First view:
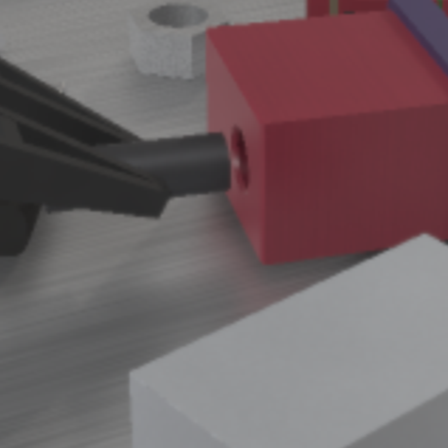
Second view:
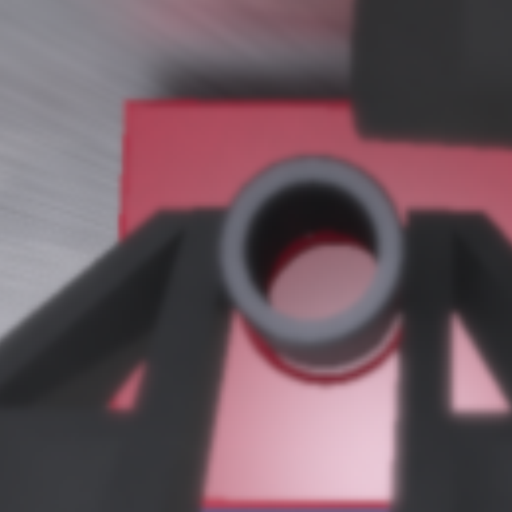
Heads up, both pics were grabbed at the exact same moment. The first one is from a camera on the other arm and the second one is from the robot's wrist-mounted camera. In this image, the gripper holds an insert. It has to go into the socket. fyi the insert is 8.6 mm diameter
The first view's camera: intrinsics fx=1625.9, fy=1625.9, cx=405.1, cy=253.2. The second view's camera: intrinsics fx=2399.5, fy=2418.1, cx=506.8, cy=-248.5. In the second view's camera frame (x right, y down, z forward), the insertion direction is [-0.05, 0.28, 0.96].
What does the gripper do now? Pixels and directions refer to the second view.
It's lined up and straight, so slide it straight in.
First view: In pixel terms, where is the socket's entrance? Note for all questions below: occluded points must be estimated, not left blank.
[240, 159]
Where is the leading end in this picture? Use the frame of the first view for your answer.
[224, 161]
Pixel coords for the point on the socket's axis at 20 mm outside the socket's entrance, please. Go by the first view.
[101, 176]
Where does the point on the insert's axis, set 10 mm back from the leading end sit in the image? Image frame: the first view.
[155, 169]
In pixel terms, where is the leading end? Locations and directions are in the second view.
[325, 289]
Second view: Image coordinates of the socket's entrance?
[327, 292]
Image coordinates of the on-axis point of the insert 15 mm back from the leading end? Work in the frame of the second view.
[318, 268]
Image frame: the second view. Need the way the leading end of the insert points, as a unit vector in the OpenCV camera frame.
[-0.05, 0.28, 0.96]
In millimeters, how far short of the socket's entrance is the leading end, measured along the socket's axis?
2 mm
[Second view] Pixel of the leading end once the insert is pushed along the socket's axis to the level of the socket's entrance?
[326, 292]
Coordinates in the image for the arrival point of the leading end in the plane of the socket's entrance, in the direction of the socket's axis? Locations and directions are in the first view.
[240, 159]
